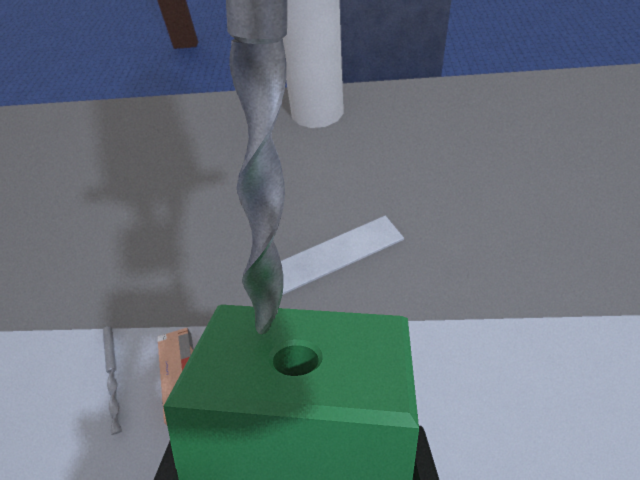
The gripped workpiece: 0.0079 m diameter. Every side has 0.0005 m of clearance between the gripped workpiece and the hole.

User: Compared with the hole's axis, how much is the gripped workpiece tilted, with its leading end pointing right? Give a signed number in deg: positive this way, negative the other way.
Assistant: -2

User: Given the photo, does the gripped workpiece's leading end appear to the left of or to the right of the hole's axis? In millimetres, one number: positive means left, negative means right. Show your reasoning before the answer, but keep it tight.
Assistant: Leading end at (263, 319), hole at (295, 356)
Gap along the axis ≈ 3.4 mm
Pushed straight in, it lands at (264, 333)
Its miss has a component of 29.7 px left
Scale that way ≈ 5.05 px/mm
Offset = 29.7 / 5.05 = 5.9 mm
=> 5.9

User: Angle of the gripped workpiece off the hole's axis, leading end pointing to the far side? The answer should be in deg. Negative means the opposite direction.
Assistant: 10

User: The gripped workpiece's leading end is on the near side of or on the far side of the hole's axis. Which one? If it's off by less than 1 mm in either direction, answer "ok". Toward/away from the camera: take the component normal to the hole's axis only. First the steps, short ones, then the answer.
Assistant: Leading end at (263, 319), hole at (295, 356)
Gap along the axis ≈ 3.4 mm
Pushed straight in, it lands at (264, 333)
Its miss has a component of 25.4 px to the far side
Scale that way ≈ 3.22 px/mm
Offset = 25.4 / 3.22 = 7.9 mm
=> far side
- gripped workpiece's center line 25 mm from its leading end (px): (261, 216)
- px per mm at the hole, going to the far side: 3.5
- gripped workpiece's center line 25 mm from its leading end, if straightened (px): (256, 205)
